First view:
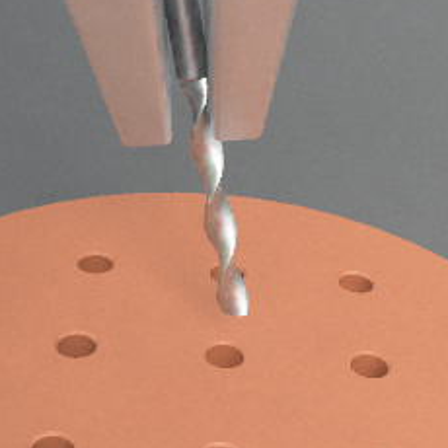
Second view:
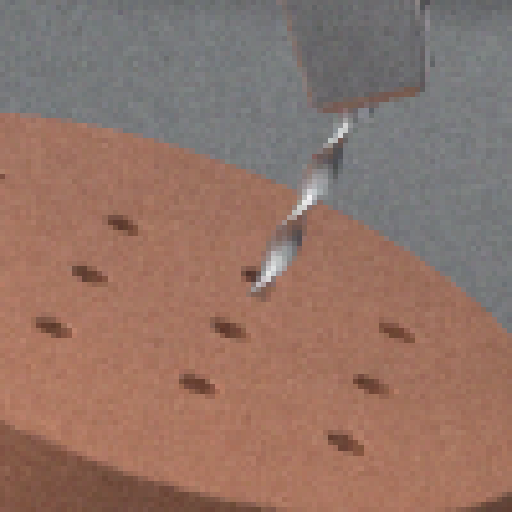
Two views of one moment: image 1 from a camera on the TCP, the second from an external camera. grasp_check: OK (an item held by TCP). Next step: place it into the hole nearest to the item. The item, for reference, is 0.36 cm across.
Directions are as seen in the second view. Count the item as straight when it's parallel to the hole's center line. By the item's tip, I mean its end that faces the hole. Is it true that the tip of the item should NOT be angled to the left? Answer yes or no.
yes

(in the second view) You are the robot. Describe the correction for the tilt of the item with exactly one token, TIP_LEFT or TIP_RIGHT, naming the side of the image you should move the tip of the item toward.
TIP_RIGHT

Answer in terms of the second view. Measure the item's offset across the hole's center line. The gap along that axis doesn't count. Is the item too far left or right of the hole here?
right

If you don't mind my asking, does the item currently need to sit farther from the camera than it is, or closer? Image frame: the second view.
farther

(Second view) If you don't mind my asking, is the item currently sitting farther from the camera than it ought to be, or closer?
closer

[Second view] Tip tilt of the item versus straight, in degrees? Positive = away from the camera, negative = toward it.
-13°

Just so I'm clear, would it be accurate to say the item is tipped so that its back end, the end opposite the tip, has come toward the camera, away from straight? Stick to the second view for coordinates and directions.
No

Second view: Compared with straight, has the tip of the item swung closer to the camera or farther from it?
closer
